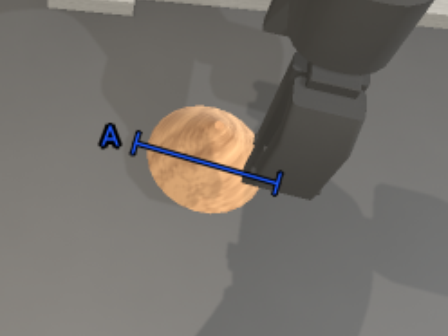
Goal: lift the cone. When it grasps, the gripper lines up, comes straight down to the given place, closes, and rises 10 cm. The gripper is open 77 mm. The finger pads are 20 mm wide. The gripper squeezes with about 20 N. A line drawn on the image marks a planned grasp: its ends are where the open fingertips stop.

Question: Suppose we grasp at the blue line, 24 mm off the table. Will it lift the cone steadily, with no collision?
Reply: No.
